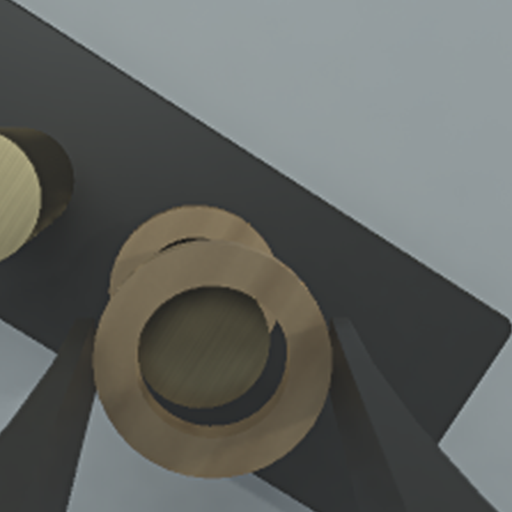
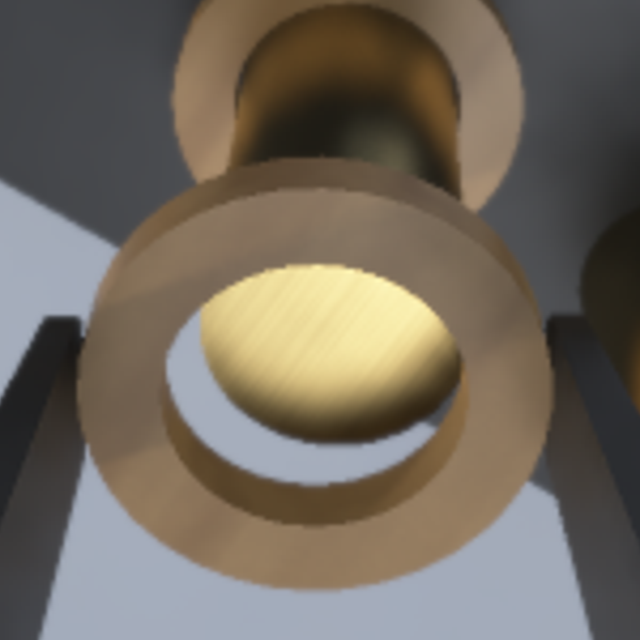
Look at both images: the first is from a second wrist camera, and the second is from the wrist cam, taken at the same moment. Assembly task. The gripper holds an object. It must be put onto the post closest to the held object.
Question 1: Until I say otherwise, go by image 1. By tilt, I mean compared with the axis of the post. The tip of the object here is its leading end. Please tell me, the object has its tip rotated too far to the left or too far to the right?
Too far to the right.
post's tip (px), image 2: (335, 332)
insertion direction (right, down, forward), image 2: [0.05, -0.40, 0.91]
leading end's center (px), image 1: (212, 353)
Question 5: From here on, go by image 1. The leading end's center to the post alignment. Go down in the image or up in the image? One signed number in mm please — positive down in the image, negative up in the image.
-1
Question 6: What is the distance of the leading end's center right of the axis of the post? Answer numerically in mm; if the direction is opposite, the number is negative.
1
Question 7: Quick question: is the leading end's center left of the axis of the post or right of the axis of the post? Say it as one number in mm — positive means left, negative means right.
-1
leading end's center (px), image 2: (314, 360)
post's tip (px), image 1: (201, 341)
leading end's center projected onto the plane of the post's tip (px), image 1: (211, 345)
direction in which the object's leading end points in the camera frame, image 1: [0.01, -0.08, 1.00]
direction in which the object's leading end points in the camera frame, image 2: [0.01, -0.41, 0.91]
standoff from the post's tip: 5 mm
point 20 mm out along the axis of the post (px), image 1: (206, 381)
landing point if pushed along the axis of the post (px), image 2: (317, 325)
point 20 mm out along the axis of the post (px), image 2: (326, 511)
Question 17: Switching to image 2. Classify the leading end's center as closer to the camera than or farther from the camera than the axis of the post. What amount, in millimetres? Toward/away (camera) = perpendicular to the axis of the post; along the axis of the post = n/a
closer, 1 mm
